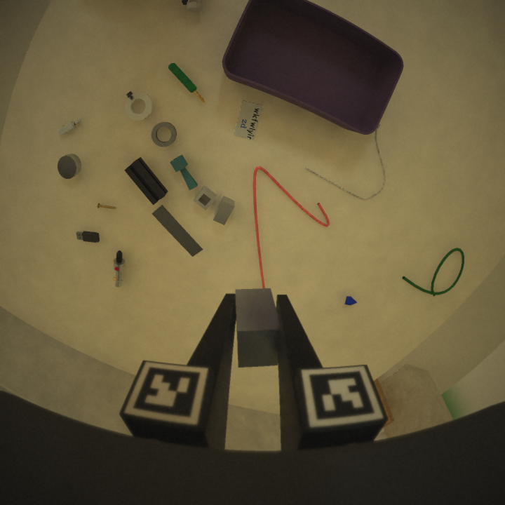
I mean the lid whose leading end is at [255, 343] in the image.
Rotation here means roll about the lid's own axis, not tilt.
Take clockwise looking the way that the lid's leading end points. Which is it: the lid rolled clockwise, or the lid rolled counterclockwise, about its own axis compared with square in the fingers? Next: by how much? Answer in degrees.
counterclockwise, 6 deg
